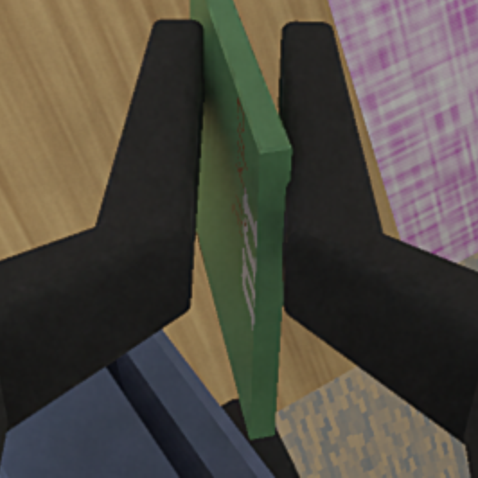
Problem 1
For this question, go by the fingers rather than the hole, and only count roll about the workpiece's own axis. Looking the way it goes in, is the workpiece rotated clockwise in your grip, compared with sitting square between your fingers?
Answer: No
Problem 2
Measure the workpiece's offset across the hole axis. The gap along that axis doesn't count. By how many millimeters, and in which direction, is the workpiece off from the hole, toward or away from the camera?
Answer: 3 mm away from the camera
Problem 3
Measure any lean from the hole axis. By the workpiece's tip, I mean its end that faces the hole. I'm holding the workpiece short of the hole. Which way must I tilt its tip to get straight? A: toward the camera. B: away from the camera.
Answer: A
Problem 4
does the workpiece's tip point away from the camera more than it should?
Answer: yes
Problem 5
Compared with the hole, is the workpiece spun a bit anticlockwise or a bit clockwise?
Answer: clockwise
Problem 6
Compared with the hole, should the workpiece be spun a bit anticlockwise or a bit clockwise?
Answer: anticlockwise
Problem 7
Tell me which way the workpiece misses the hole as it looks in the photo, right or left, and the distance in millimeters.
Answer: Right, 8 millimeters
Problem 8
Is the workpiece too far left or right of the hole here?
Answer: right
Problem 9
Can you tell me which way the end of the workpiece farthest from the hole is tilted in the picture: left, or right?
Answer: Right
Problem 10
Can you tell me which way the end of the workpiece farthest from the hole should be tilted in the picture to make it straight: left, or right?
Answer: Left
